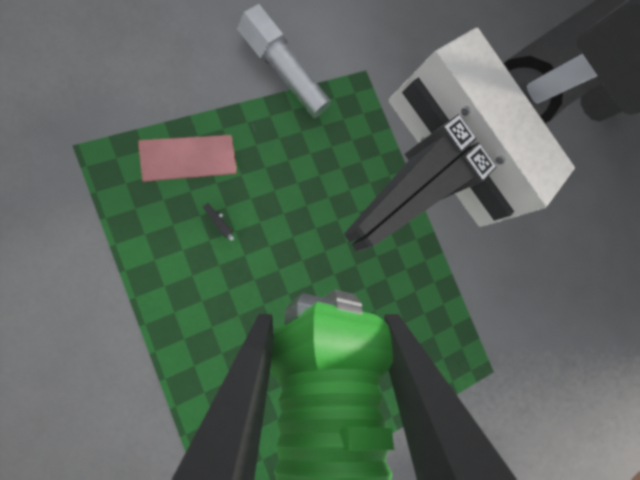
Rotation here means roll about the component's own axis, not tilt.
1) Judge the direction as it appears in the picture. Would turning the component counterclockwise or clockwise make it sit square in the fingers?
Counterclockwise
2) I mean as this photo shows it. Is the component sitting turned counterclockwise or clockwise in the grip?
Clockwise
